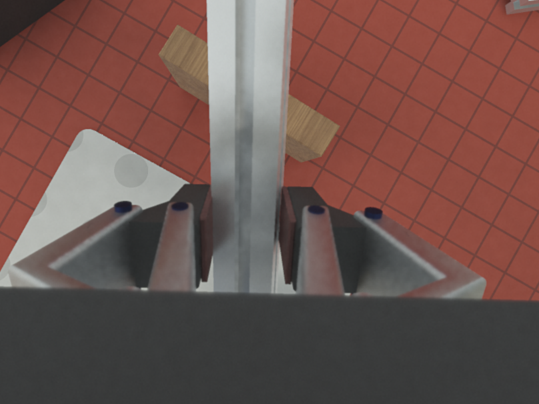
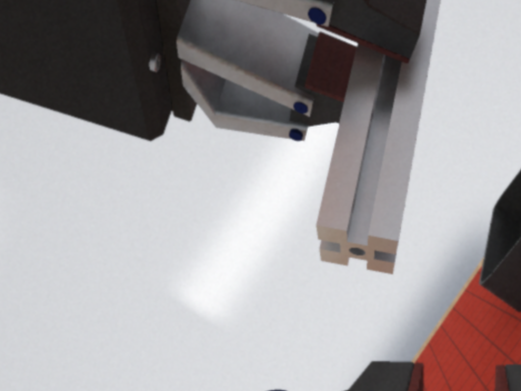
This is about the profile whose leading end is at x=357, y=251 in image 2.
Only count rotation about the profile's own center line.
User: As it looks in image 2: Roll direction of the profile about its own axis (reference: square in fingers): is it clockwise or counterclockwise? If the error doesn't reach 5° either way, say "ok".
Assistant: counterclockwise
